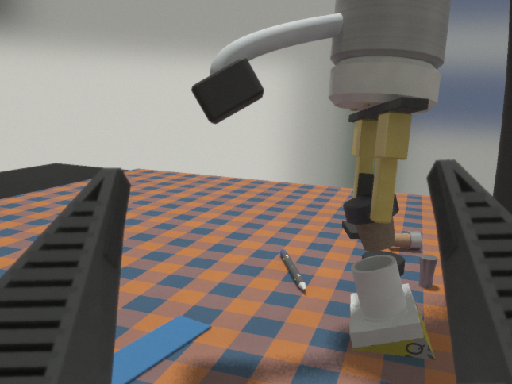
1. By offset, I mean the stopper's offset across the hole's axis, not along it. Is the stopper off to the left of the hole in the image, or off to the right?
It's off to the right.
